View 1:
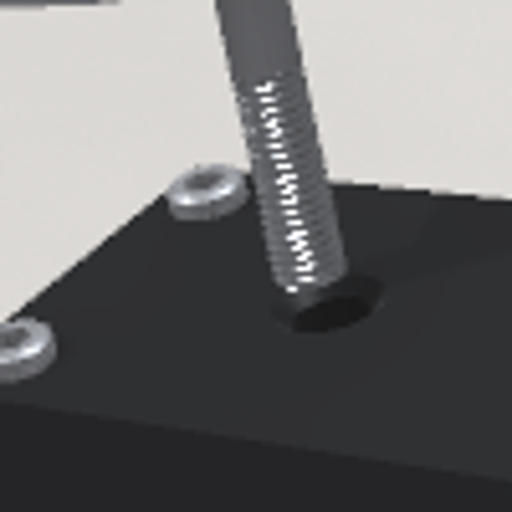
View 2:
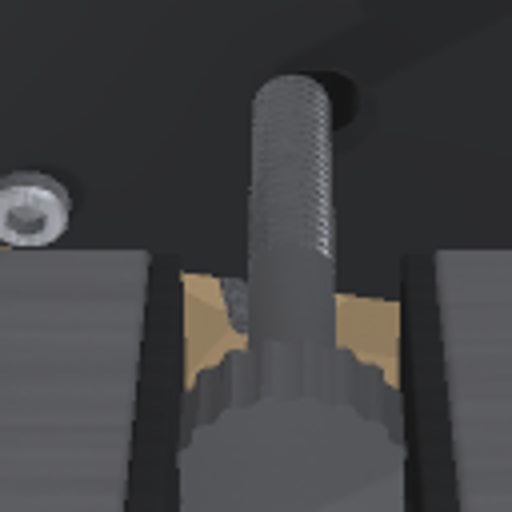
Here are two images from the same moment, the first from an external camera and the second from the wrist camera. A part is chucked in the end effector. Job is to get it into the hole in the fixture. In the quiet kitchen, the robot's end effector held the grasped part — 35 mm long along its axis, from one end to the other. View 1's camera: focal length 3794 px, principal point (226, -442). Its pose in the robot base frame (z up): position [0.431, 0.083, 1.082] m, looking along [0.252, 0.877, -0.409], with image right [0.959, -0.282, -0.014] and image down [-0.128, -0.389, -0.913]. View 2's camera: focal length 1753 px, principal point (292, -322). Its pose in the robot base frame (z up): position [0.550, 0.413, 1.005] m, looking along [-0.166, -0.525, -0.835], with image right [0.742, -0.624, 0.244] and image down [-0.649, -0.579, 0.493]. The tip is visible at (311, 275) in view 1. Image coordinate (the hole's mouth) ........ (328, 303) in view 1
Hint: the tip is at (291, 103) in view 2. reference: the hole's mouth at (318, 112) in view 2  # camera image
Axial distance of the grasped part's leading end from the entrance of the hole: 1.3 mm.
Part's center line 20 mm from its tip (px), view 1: (261, 42)
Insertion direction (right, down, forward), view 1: [0.22, 0.94, 0.26]
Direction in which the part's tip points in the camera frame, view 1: [0.20, 0.95, 0.23]
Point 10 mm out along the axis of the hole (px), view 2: (319, 205)
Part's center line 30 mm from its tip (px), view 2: (291, 415)
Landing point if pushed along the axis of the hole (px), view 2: (291, 92)
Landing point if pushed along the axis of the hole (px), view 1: (314, 289)
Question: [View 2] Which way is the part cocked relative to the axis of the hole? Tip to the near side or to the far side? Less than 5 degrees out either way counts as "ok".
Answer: ok
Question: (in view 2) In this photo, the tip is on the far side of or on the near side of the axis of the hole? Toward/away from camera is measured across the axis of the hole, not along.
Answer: Near side
